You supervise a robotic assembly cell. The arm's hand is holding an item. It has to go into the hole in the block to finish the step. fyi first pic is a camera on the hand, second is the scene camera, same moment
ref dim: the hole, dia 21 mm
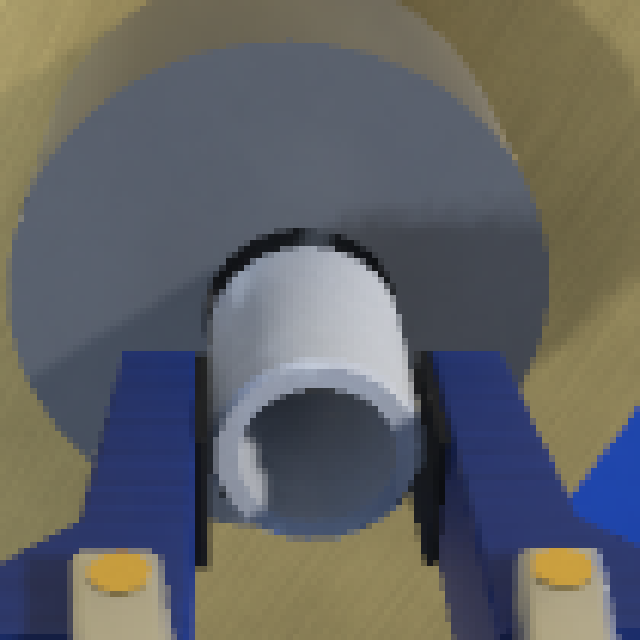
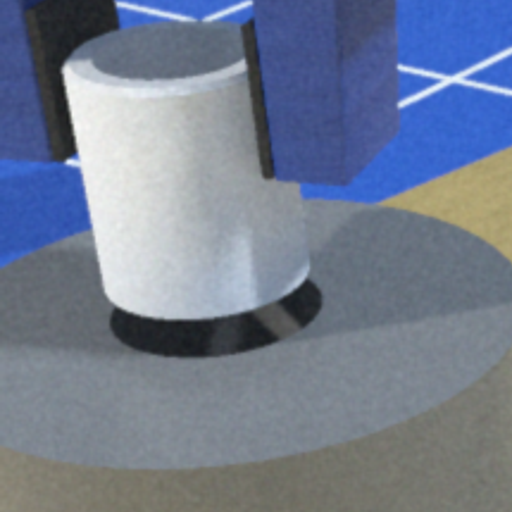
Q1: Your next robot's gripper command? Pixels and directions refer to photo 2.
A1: It's lined up and straight, so slide it straight in.
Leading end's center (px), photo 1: (304, 333)
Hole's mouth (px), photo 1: (300, 317)
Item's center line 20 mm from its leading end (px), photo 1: (315, 439)
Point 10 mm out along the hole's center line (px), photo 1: (305, 364)
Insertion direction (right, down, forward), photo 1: [0.00, -0.48, 0.88]
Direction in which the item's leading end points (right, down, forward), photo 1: [0.00, -0.48, 0.88]
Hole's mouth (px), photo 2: (217, 309)
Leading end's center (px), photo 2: (207, 273)
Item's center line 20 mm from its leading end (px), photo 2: (177, 82)
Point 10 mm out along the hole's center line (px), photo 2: (202, 217)
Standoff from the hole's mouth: 4.1 mm
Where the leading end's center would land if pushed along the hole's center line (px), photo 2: (213, 310)
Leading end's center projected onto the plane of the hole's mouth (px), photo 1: (302, 314)
